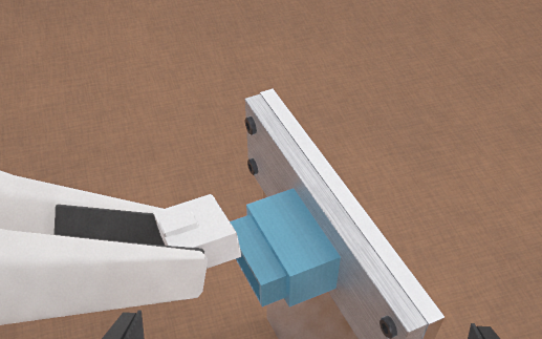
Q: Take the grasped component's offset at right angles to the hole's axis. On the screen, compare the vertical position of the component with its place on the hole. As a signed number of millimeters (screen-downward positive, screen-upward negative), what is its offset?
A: -11.1 mm

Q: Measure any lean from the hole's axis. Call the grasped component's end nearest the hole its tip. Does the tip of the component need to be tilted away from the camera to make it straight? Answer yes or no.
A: yes

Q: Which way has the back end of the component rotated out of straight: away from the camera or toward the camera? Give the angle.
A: Away from the camera, 3°

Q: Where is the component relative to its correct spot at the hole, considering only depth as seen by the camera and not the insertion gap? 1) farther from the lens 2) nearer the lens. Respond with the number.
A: 2

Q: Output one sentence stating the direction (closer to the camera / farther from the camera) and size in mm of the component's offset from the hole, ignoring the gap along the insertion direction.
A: The component is 13.6 mm closer to the camera.

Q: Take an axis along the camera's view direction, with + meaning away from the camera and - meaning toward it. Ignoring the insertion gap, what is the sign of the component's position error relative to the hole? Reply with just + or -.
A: -
